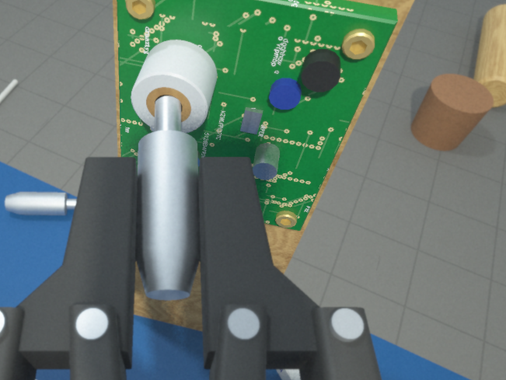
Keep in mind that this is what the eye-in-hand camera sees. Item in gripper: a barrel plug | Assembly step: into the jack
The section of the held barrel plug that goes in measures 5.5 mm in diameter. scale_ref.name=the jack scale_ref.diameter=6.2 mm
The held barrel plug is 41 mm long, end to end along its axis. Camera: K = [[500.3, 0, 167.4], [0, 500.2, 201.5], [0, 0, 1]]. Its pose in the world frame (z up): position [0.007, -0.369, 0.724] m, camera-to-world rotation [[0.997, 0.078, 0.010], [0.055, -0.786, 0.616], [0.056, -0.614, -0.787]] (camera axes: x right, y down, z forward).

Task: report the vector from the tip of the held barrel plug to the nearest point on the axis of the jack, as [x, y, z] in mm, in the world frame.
[0.1, 0.0, -2.0]
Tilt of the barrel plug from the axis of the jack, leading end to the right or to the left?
Left
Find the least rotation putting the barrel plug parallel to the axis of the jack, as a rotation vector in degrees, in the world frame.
[-14, 2, -14]
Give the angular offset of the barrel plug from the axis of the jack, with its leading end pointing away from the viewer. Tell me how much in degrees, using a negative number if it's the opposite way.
-10.8
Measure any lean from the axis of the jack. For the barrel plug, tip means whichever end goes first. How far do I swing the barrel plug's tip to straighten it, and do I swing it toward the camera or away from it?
10.8°, away from the camera
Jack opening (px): [168, 106]
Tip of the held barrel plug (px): [167, 101]
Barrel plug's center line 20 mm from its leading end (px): [167, 186]
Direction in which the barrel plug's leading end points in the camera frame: [0.00, -0.91, 0.41]
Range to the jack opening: 11.0 cm
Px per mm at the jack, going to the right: 4.7
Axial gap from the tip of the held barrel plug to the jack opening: 1 mm
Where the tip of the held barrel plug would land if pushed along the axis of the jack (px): [168, 98]
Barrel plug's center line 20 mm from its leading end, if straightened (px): [143, 169]
